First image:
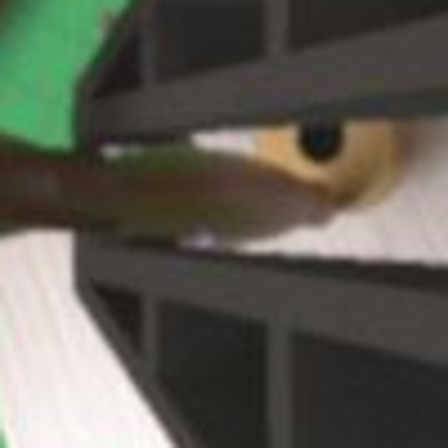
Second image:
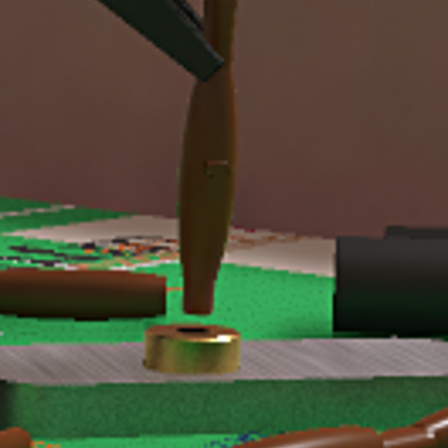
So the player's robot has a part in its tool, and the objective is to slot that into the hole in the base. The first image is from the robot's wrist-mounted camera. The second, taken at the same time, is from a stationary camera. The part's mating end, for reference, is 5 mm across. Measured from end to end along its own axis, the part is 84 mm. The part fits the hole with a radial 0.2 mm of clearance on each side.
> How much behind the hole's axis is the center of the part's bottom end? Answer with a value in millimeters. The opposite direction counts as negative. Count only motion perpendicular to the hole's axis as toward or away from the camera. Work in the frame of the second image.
+7
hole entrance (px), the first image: [320, 138]
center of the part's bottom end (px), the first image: [316, 204]
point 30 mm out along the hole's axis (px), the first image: [175, 118]
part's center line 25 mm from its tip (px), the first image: [187, 196]
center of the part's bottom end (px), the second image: [196, 313]
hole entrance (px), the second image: [193, 330]
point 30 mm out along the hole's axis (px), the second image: [200, 141]
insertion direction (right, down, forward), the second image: [-0.05, 0.99, 0.09]
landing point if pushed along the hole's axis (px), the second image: [196, 324]
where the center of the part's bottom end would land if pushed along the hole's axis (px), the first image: [323, 204]
